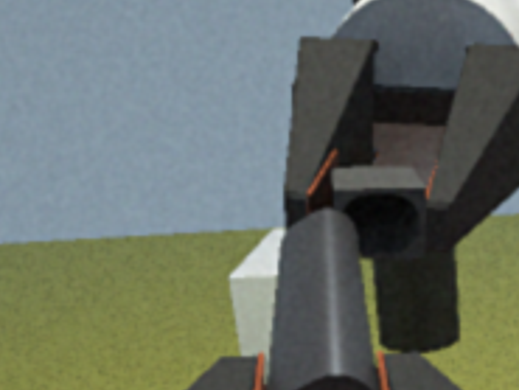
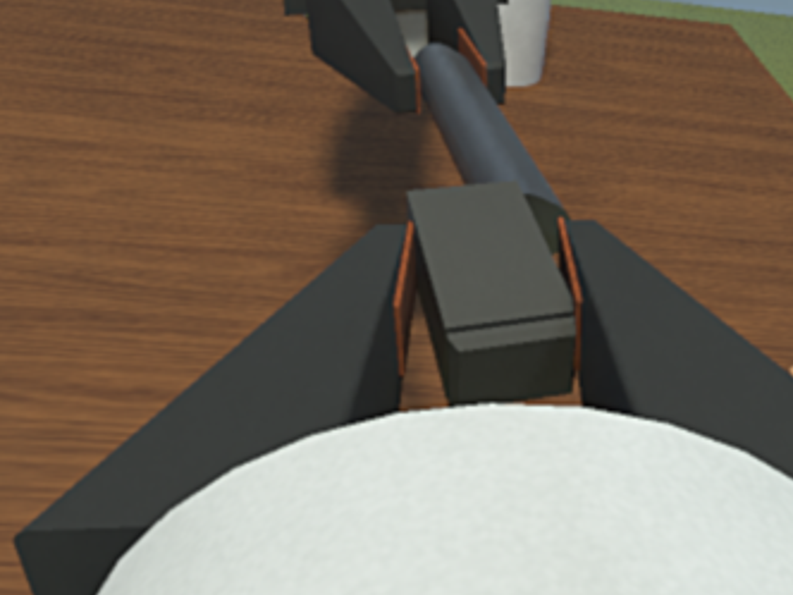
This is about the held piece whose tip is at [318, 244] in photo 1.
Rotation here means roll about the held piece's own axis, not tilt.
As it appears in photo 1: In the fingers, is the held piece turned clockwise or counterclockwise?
Counterclockwise
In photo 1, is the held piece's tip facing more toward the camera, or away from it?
Away
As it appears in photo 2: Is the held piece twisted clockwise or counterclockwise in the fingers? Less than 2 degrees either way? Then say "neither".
Clockwise
